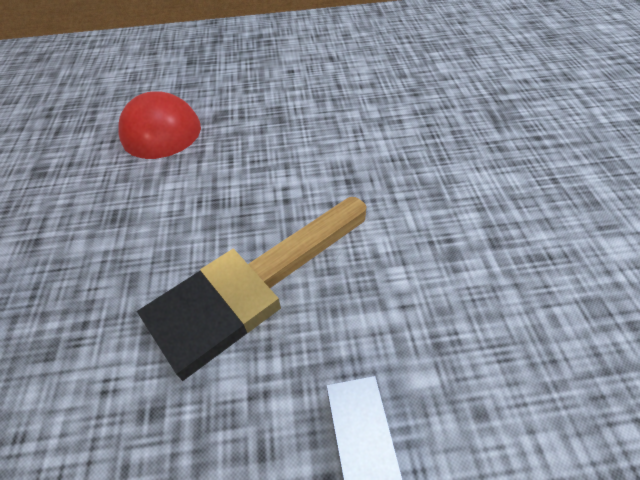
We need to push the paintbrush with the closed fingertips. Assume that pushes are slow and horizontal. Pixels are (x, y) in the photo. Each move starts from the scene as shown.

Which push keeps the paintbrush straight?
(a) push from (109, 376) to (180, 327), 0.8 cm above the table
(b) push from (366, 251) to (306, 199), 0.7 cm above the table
(a)
